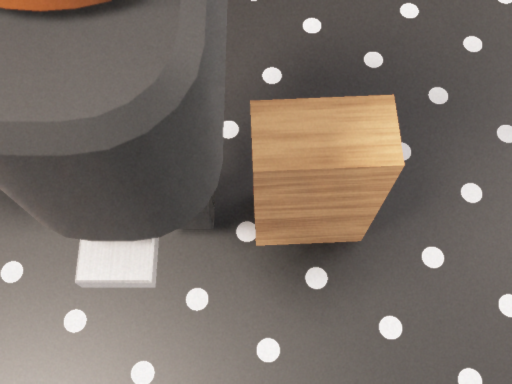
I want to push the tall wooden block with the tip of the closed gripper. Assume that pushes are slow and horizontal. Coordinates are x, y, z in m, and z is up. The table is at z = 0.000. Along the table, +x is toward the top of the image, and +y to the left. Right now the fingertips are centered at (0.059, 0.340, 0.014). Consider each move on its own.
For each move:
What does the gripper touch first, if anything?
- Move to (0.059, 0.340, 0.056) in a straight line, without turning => Nothing
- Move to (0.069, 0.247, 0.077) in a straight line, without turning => The tall wooden block
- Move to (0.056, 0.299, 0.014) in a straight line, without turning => The tall wooden block
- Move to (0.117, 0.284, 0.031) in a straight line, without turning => The tall wooden block
